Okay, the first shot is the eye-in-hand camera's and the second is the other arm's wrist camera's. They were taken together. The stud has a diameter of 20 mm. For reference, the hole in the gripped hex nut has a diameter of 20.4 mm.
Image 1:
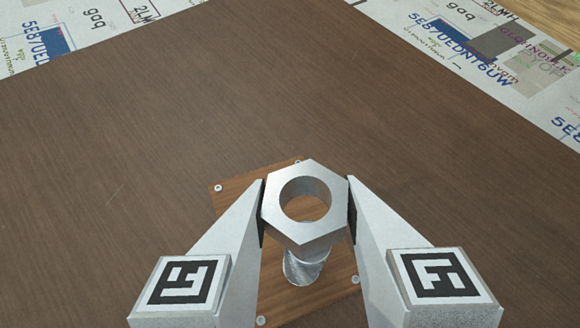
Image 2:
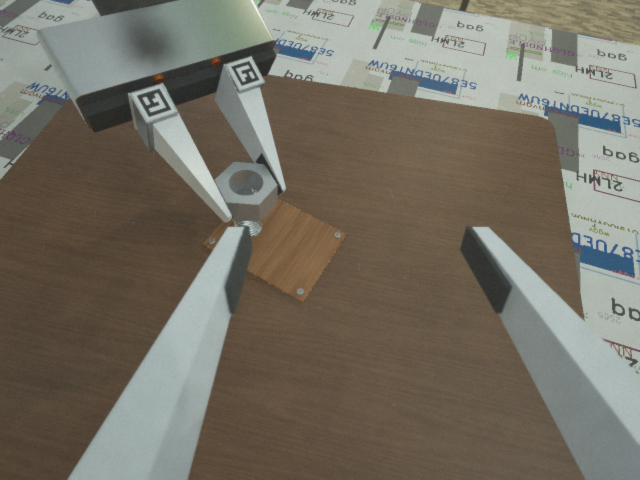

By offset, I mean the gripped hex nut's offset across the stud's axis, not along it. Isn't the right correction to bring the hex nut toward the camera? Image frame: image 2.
No
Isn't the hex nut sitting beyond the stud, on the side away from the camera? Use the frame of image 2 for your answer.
No
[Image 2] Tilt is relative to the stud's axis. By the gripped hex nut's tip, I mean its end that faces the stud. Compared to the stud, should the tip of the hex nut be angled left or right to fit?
Right.
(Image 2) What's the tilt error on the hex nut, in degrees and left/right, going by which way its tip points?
6° left
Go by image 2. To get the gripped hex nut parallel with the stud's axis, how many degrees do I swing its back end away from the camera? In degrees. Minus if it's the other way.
-2
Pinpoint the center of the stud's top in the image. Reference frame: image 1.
[309, 240]
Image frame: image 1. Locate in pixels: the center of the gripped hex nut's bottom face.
[306, 216]
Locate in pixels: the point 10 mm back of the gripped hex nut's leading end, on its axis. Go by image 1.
[305, 206]
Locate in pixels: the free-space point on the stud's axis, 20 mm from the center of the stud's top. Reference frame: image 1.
[315, 222]
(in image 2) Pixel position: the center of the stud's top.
[239, 194]
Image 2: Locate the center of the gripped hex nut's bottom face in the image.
[247, 200]
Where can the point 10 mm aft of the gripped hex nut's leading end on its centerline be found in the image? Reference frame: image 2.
[246, 190]
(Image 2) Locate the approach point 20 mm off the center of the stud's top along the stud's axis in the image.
[232, 174]
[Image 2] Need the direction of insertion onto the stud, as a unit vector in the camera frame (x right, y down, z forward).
[-0.01, 0.49, 0.87]
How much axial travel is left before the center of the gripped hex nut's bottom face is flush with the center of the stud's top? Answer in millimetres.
2.8 mm
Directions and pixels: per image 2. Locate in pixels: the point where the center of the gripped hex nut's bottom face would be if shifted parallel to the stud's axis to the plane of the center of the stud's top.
[248, 203]
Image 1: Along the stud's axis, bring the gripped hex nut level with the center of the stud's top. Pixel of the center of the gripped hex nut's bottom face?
[305, 219]
